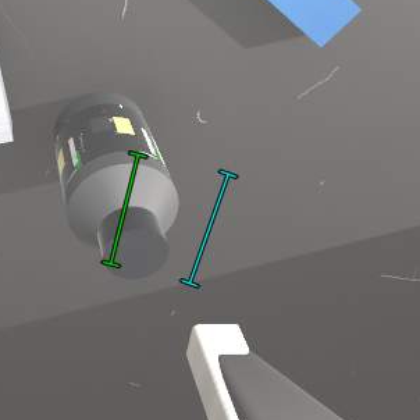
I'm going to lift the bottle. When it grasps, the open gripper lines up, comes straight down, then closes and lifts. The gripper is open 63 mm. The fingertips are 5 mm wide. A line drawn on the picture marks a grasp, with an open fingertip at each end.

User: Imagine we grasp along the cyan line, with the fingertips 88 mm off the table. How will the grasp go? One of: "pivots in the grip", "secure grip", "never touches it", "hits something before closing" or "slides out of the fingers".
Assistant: never touches it
